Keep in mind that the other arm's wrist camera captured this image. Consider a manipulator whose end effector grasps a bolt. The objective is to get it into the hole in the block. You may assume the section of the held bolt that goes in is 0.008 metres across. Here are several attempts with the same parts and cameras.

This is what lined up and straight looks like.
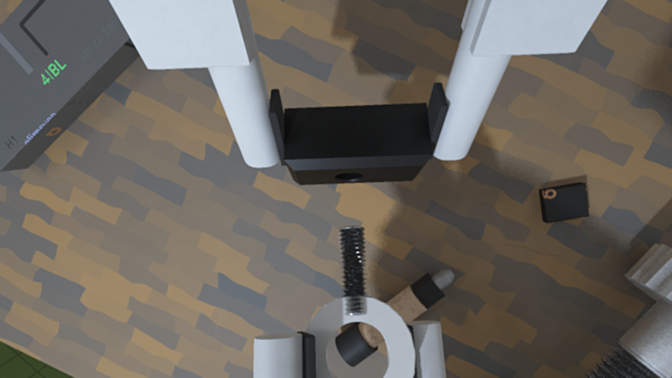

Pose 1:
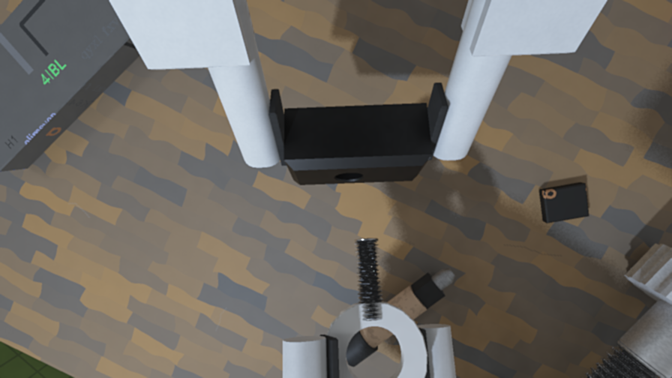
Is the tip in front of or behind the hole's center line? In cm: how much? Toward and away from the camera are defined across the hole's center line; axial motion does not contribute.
0.9 cm behind

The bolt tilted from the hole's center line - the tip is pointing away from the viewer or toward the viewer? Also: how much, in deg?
3° toward

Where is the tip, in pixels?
(366, 239)

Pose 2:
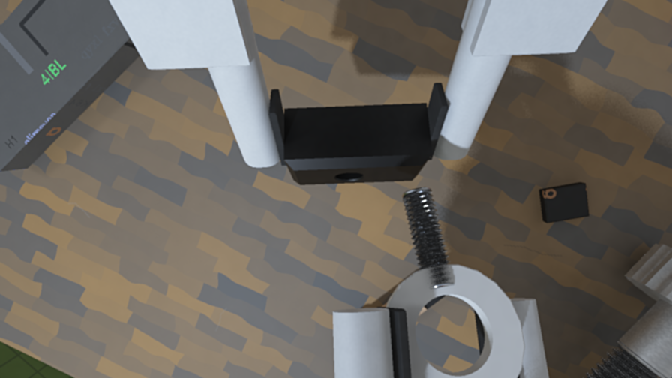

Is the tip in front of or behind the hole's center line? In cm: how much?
1.3 cm in front

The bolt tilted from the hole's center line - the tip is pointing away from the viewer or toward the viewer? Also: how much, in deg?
3° away

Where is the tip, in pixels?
(416, 192)
